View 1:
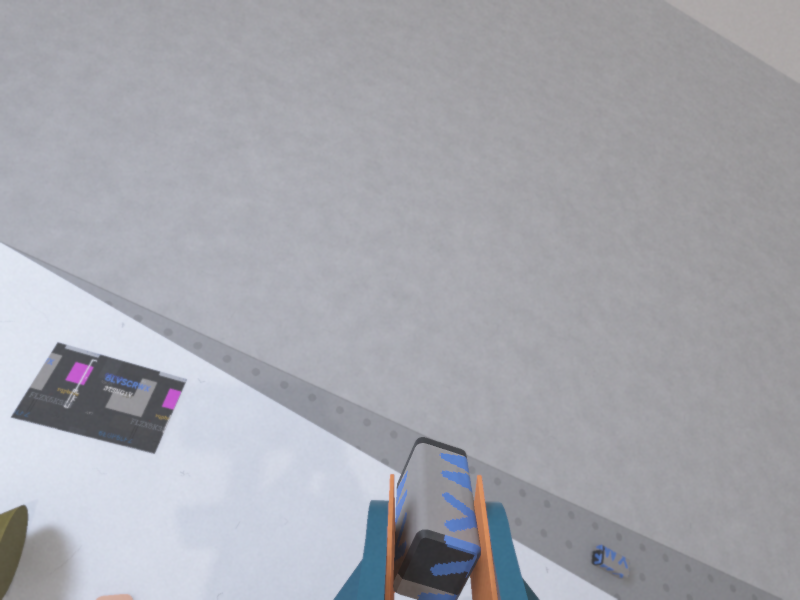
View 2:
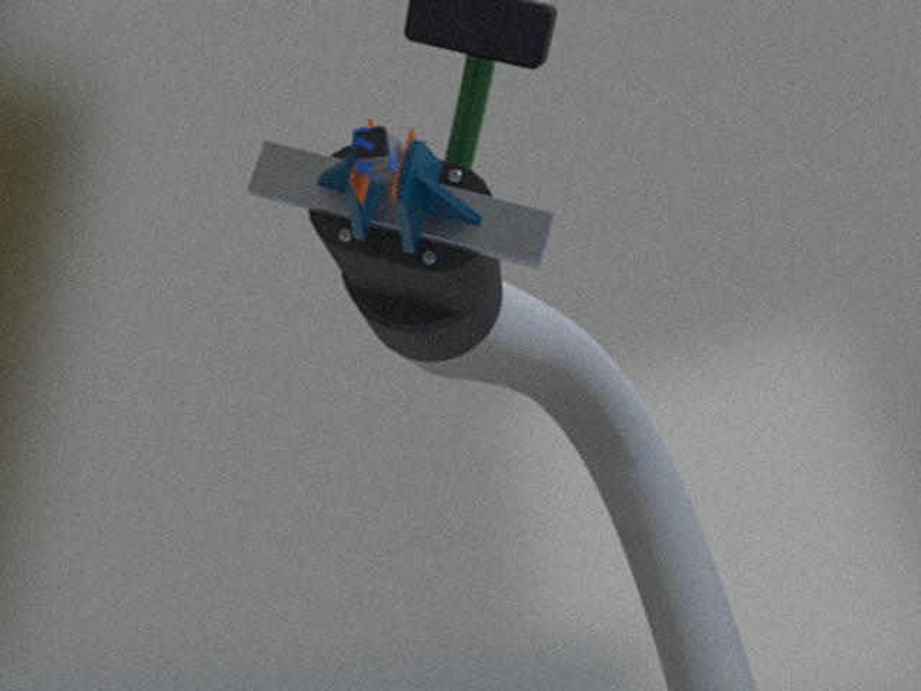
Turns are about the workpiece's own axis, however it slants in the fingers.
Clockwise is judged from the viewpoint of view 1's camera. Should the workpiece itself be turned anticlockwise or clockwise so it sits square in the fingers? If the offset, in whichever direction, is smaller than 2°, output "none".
anticlockwise
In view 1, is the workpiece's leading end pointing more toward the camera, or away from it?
away
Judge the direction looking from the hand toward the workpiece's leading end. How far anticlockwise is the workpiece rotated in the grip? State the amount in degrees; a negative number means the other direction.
-20
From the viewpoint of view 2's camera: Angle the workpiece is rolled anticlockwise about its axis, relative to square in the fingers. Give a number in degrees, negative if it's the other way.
+20
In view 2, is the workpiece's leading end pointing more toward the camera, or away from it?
toward
